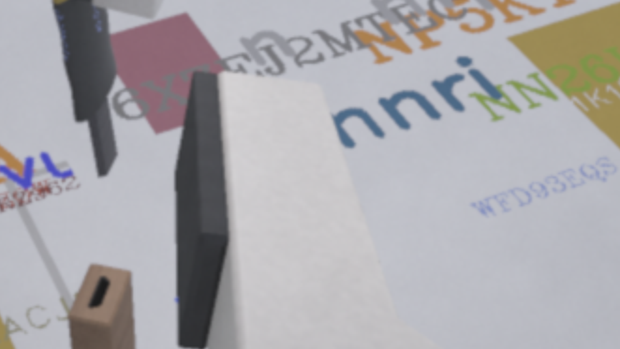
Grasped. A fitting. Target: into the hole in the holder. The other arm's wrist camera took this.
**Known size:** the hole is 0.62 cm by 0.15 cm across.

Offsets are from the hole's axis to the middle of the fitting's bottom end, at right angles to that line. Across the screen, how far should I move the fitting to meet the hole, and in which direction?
2.6 mm to the left
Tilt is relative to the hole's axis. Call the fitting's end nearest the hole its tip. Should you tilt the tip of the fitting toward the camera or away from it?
away
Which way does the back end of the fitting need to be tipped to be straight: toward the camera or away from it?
The back end needs to be tipped toward the camera.
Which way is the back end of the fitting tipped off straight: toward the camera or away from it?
The back end is tipped away from the camera.
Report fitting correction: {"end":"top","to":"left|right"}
{"end":"top","to":"right"}
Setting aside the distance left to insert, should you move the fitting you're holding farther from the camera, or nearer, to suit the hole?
Farther
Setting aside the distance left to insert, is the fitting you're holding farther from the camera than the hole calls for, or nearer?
Nearer
